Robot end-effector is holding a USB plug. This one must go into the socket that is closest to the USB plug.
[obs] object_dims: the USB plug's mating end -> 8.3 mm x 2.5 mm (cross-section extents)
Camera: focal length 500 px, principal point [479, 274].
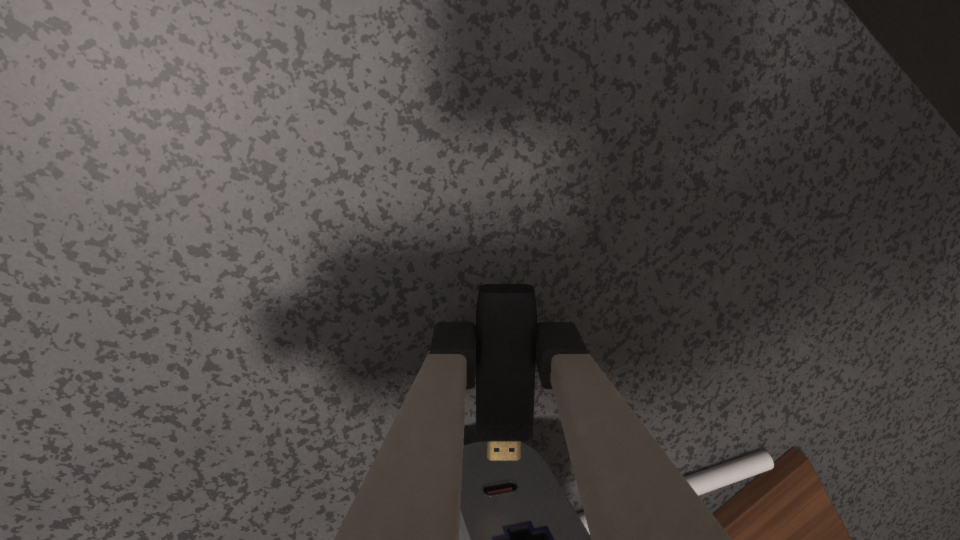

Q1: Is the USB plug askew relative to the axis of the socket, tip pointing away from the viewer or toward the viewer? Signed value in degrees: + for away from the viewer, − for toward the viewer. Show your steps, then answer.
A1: Tip at [503, 458]
30 mm back along its center line: [505, 348]
If it were straight, that would be at [515, 352]
The difference has a component of 2.7 px away from the viewer
At about 2.09 px/mm, that's 2.7 / 2.09 = 1.3 mm
Its tail end leans asin(1.3 / 30) = 2° that way, so its tip points toward the viewer
Answer: -2
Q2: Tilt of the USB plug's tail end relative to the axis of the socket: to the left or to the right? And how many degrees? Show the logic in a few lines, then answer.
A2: Tip at [503, 458]
30 mm back along its center line: [505, 348]
If it were straight, that would be at [515, 352]
The difference has a component of 10.4 px to the left
At about 4.36 px/mm, that's 10.4 / 4.36 = 2.4 mm
Its tail end leans asin(2.4 / 30) = 5° that way, so its tip points to the right
Answer: left, 5 degrees
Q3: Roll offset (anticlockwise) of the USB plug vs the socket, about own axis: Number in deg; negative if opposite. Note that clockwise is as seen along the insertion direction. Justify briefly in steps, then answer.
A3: Across its tip, its midline runs from [487, 458] to [520, 458]
Matched to the socket, that would run from [488, 461] to [519, 454]
So it's rolled about 17° clockwise
Answer: -17
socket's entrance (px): [500, 488]
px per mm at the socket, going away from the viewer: 2.9
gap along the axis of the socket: 9.6 mm
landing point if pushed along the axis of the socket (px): [500, 488]
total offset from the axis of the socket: 0.0 mm
